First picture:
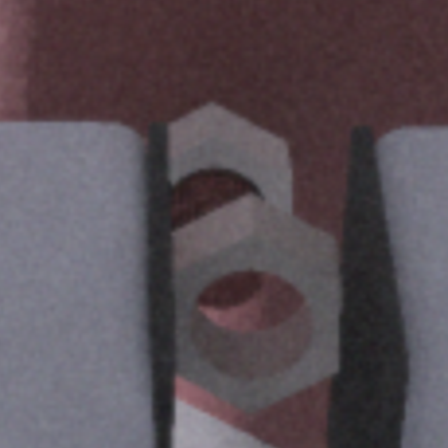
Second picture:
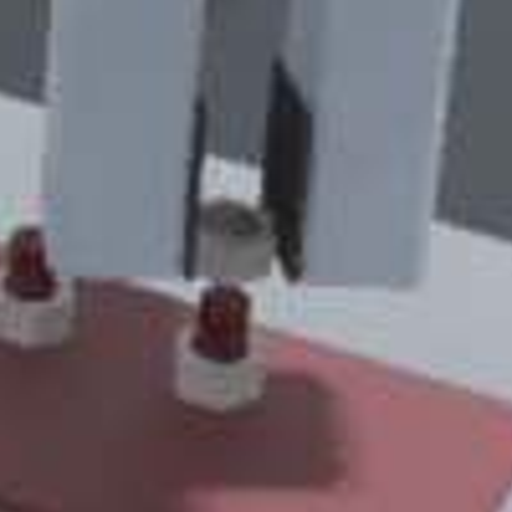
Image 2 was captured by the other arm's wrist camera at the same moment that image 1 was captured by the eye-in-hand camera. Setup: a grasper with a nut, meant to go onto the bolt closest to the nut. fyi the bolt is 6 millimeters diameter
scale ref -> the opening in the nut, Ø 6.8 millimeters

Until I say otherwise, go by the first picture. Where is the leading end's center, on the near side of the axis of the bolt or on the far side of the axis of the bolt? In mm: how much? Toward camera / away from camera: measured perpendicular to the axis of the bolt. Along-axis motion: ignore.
Near side, 2.5 mm

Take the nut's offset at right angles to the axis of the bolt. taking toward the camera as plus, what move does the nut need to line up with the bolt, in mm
-2.5 mm
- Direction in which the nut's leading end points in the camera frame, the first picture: [0.06, -0.32, 0.95]
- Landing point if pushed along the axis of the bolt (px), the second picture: [216, 310]
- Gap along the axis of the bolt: 6.1 mm
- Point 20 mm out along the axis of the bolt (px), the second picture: [246, 138]
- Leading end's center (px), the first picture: [249, 278]
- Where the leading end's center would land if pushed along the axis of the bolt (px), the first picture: [243, 228]
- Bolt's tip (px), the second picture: [226, 297]
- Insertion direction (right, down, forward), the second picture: [-0.07, 0.84, 0.53]
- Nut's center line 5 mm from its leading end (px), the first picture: [251, 324]
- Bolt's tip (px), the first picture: [219, 268]
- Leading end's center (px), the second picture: [222, 262]

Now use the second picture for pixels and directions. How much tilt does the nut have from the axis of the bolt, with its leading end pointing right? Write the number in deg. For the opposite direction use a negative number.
-2

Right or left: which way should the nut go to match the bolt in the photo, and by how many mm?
Right, 0.9 mm

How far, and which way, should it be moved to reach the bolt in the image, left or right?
0.9 mm right
